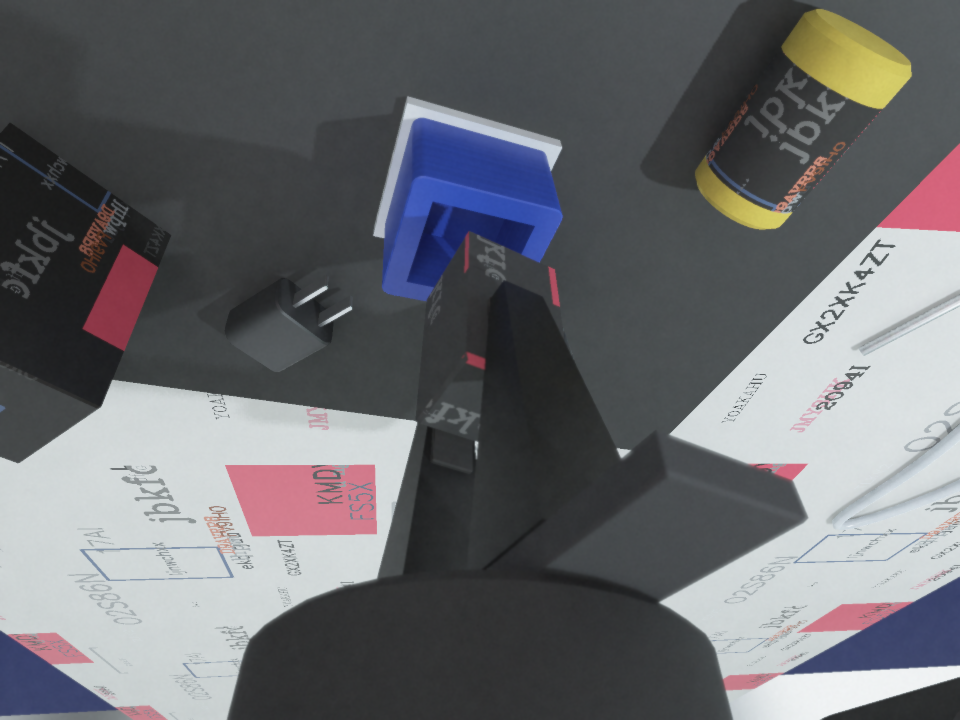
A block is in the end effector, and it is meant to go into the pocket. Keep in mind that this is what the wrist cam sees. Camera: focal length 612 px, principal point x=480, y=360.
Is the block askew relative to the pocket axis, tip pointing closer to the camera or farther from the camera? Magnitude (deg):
Farther, 4°
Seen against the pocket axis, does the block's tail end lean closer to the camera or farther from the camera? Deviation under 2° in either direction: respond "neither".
Closer
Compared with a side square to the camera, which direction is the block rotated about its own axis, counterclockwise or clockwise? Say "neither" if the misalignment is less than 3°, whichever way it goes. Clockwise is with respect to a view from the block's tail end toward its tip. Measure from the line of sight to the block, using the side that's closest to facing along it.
Clockwise
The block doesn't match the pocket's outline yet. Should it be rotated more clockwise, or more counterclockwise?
It should be rotated more counterclockwise.
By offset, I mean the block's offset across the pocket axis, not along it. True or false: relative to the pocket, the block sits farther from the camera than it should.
True
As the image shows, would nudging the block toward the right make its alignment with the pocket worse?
Yes
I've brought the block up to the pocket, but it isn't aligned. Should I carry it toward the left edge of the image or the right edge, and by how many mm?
The left edge, 5.1 mm
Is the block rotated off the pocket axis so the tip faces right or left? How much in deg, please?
Right, 4°
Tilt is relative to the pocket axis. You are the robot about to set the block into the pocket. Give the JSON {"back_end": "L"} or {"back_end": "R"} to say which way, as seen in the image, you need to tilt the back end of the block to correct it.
{"back_end": "R"}
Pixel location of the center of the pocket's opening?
x=468, y=254
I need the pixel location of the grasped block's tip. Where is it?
x=489, y=282
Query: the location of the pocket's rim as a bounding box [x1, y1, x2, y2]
[406, 201, 535, 300]
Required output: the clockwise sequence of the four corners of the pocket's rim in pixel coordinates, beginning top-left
x=432, y=201, x=535, y=225, x=498, y=300, x=406, y=281
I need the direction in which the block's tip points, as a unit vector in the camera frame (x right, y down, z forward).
[0.00, -0.72, 0.70]
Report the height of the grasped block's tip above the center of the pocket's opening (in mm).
9.3 mm
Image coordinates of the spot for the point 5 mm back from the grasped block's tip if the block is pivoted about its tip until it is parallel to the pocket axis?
x=490, y=294
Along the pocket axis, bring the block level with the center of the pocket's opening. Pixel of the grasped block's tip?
x=486, y=261
